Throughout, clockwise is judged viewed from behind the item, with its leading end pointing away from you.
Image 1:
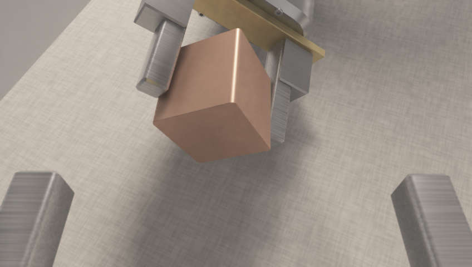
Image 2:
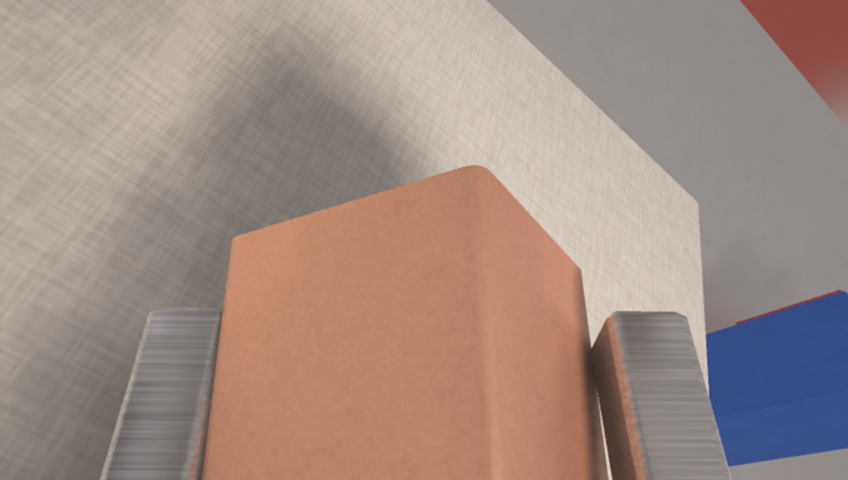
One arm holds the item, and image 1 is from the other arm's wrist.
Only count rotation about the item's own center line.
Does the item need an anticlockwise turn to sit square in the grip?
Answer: No
